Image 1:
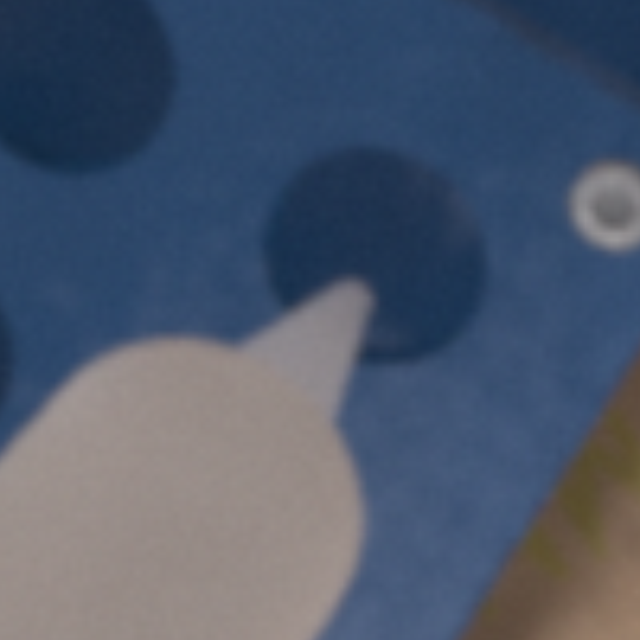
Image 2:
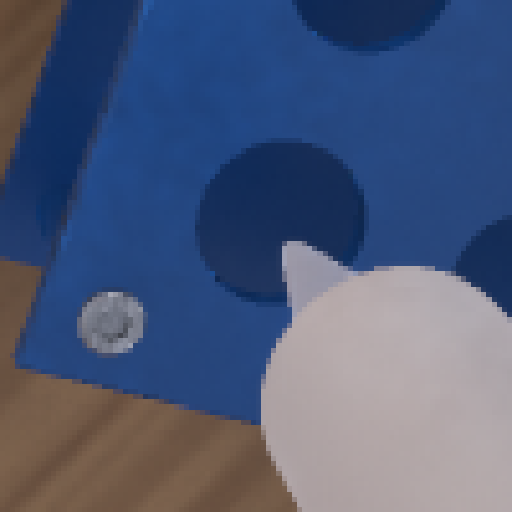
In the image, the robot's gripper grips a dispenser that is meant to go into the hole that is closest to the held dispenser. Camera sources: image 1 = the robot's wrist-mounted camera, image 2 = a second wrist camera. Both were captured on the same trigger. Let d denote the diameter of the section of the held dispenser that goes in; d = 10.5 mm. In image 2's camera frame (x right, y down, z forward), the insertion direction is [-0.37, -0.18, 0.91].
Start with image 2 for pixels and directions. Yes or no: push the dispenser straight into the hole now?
Yes. It's lined up and straight, so slide it straight in.
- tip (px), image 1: (351, 298)
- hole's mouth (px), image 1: (374, 257)
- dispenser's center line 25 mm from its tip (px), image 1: (240, 442)
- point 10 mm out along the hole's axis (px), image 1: (334, 308)
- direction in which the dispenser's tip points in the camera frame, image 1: [0.37, -0.21, 0.91]
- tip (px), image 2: (294, 253)
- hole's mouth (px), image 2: (282, 223)
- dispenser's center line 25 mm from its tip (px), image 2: (364, 352)
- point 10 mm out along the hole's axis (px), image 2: (306, 257)
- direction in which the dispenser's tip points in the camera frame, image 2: [-0.37, -0.18, 0.91]
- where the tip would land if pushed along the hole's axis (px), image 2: (274, 225)
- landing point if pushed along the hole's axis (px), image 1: (384, 257)
